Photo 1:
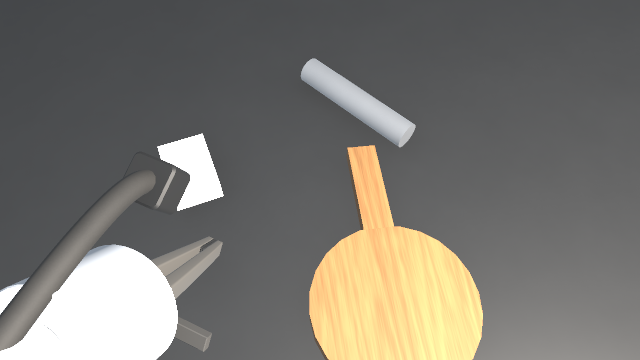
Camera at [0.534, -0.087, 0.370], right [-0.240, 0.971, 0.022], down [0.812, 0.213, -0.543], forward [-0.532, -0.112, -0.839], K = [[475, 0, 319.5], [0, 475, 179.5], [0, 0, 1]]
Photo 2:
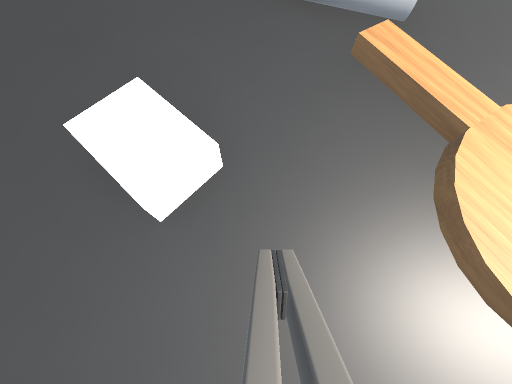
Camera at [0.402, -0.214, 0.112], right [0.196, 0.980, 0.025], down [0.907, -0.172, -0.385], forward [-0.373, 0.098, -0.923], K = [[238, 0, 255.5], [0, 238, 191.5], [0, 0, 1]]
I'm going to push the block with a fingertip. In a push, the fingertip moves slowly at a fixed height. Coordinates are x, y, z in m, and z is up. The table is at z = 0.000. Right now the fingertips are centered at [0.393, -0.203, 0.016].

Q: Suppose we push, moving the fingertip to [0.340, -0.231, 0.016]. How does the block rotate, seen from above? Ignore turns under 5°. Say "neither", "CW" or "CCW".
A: CCW

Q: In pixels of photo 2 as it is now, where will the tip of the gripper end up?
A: [189, 156]

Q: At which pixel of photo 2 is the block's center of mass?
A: [148, 147]

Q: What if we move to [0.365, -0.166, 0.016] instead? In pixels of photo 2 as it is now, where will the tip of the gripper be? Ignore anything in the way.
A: [341, 182]

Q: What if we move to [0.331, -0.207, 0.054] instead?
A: [231, 67]

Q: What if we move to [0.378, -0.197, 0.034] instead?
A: [286, 208]

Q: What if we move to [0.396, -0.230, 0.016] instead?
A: [205, 284]

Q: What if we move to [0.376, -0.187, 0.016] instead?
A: [302, 213]

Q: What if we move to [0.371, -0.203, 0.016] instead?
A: [262, 208]
